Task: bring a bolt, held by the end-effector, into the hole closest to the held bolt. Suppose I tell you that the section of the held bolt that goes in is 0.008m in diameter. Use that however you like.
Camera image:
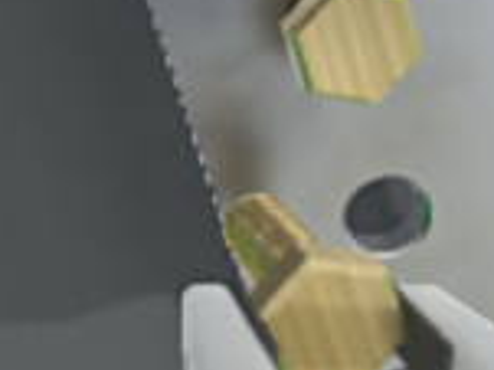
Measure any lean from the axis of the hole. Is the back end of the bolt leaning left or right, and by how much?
Right, 4°

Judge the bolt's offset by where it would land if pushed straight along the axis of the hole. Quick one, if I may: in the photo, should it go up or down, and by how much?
Down, 1.5 mm

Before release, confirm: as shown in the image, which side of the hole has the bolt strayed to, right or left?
Left

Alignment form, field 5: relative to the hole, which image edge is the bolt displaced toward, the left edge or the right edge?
Left edge

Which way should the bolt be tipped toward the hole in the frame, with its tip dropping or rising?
rising
